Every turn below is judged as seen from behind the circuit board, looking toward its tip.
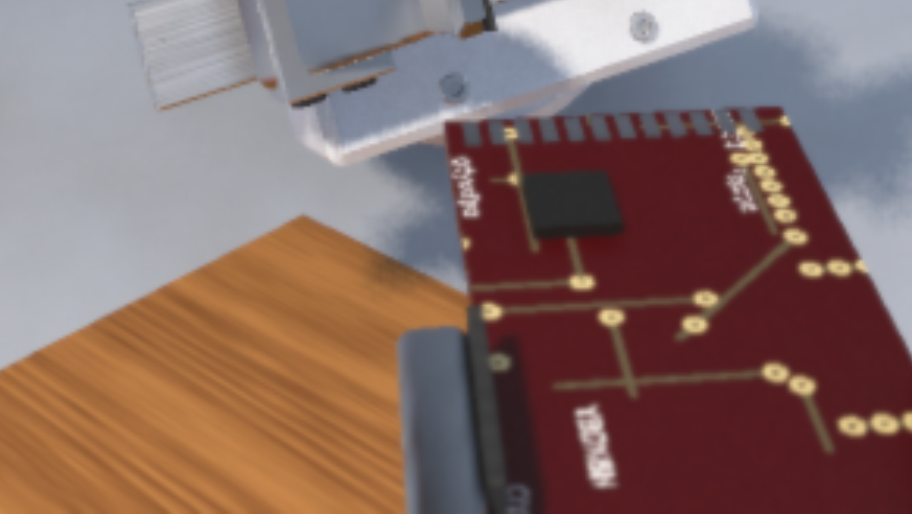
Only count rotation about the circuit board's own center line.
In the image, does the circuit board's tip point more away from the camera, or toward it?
Away
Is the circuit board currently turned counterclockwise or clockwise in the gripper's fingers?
Clockwise
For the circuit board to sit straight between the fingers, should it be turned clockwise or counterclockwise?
Counterclockwise
